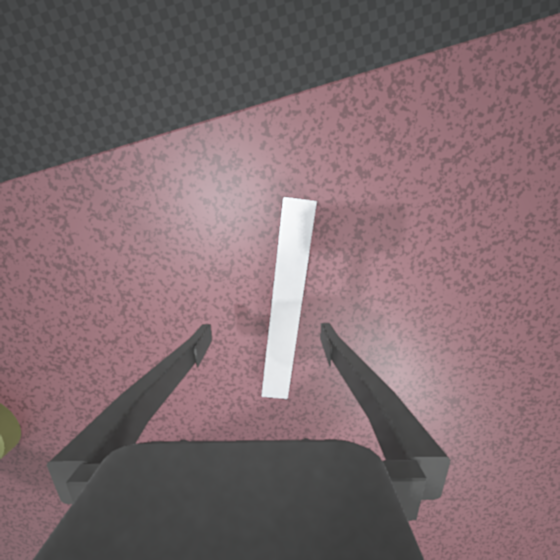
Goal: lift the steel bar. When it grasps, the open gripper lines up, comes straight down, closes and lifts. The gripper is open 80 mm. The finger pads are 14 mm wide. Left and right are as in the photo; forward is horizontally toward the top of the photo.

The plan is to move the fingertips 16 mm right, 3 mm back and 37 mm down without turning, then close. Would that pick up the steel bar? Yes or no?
No

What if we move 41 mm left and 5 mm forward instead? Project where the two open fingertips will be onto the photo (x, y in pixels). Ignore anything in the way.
[155, 325] and [264, 324]

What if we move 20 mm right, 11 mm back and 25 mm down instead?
[245, 329] and [338, 328]

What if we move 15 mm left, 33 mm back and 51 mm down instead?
[213, 336] and [294, 335]
